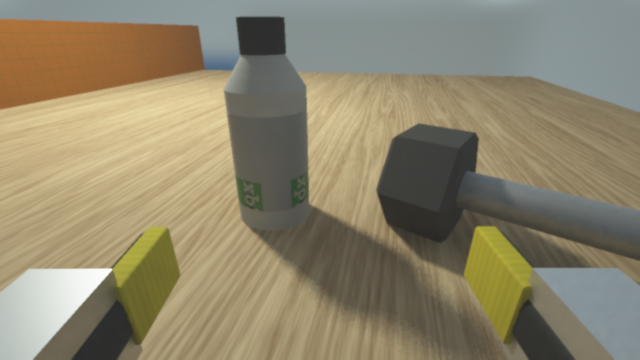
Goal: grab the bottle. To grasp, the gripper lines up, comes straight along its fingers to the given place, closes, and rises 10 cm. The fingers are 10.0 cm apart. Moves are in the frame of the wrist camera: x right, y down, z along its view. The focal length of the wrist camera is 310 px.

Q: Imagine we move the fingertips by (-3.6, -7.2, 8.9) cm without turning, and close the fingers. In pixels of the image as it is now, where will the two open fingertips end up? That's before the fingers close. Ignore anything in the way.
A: (185, 104) and (344, 103)

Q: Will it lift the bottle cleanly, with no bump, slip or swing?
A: Yes
